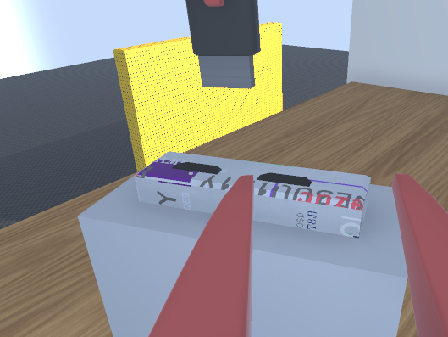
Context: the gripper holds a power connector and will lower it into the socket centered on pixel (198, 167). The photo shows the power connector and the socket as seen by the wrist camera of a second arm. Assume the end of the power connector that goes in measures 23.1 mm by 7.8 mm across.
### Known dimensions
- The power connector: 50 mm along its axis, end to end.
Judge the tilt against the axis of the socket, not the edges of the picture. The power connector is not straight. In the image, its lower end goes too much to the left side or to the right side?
right
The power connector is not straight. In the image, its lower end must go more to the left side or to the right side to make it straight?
left
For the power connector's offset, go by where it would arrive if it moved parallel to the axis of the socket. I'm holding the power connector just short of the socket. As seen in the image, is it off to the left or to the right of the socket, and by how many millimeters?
To the right, 17.6 mm
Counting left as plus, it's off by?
-17.6 mm
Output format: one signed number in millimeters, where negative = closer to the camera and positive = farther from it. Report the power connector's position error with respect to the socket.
2.0
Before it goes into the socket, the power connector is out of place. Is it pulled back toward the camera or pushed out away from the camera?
Pushed out
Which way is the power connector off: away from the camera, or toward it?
away
